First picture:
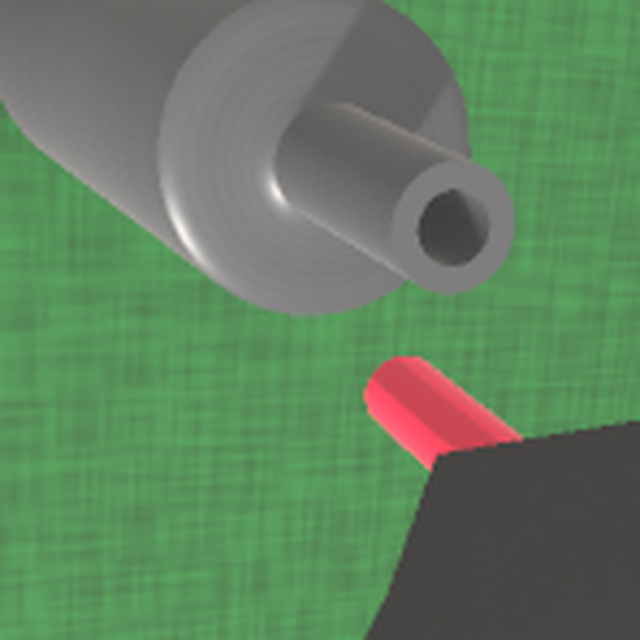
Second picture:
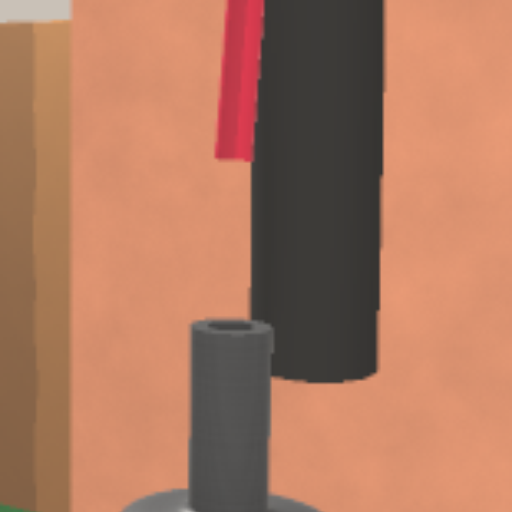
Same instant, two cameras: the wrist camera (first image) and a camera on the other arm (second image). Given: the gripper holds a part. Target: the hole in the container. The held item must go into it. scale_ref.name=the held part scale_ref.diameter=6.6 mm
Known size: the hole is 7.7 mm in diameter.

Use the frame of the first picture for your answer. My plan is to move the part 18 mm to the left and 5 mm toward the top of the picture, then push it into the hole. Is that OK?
Not yet. That move goes the wrong way. Tilt the part's rear end 5.0 deg to the right and 2.1 deg toward the bottom of the picture, pivoting on its tip. Shift the part 18 mm to the right and 5 mm toward the top of the picture. Then push it straight in.
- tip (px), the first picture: [403, 393]
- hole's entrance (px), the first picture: [454, 228]
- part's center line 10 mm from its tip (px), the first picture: [445, 428]
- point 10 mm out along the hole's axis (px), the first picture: [500, 253]
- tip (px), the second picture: [233, 160]
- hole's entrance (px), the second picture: [230, 326]
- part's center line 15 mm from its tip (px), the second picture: [239, 75]
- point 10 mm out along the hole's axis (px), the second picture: [231, 267]
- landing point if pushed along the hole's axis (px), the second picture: [230, 305]
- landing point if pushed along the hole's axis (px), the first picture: [288, 309]
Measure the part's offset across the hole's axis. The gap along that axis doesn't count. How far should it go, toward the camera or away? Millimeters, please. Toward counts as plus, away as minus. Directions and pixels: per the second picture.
+18 mm
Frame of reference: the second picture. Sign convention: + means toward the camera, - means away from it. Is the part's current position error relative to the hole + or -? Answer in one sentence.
The error is -.
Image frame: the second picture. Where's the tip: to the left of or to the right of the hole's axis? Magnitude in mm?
0 mm
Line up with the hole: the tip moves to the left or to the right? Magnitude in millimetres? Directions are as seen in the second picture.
0 mm
